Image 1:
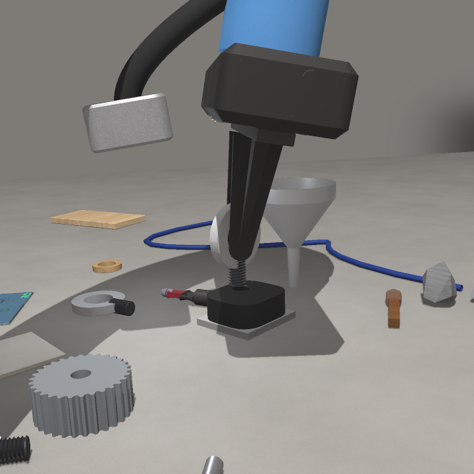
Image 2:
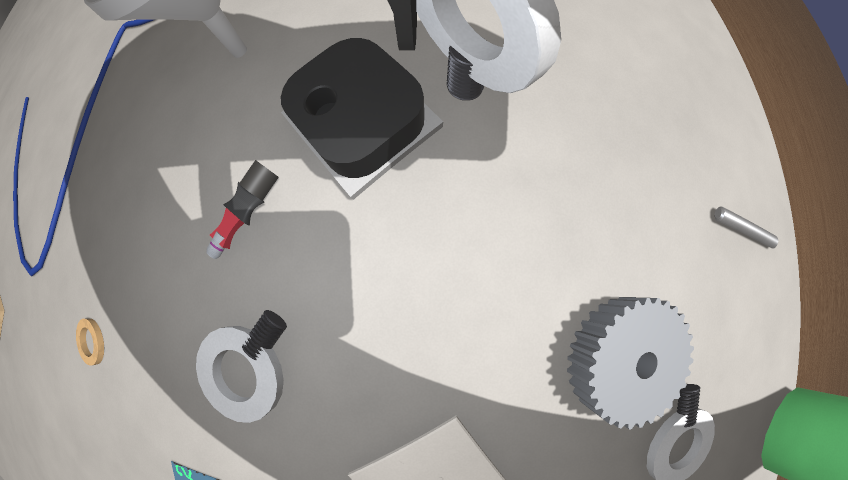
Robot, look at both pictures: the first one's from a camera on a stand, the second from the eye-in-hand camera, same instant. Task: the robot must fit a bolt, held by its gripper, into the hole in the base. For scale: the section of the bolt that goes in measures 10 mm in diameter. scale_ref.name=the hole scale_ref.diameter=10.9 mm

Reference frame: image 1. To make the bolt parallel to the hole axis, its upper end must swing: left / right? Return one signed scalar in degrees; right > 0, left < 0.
0
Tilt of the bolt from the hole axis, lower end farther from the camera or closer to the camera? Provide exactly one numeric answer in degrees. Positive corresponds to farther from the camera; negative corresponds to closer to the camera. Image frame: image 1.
0
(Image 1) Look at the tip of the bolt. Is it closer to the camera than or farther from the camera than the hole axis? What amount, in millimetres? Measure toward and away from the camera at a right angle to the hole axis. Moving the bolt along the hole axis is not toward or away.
Closer, 45.9 mm
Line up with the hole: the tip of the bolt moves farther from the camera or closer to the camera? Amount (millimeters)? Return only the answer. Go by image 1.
Farther, 45.9 mm
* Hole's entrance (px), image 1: [241, 287]
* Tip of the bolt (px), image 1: [237, 284]
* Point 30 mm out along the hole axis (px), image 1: [239, 242]
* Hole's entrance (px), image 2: [320, 100]
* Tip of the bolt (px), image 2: [465, 86]
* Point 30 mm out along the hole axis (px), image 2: [287, 44]
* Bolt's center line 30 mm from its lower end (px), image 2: [477, 5]
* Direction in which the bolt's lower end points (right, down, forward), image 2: [0.02, 0.13, 0.99]
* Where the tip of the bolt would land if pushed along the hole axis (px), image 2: [460, 115]
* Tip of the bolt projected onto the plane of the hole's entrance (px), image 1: [238, 312]
